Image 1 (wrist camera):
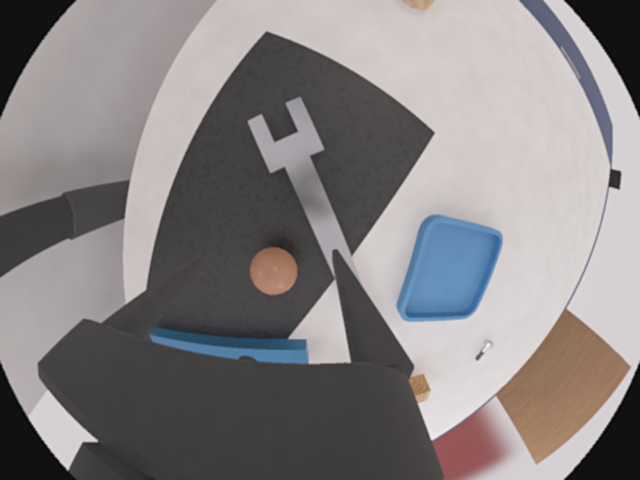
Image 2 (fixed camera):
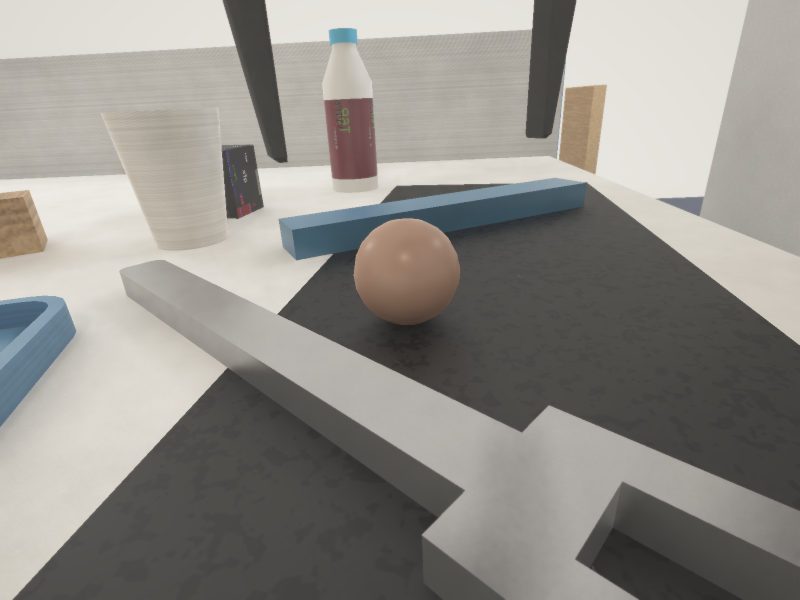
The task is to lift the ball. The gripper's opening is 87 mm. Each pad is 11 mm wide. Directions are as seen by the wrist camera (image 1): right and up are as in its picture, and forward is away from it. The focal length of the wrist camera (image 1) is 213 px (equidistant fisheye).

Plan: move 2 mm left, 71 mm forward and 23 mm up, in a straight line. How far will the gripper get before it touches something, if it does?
About 66 mm
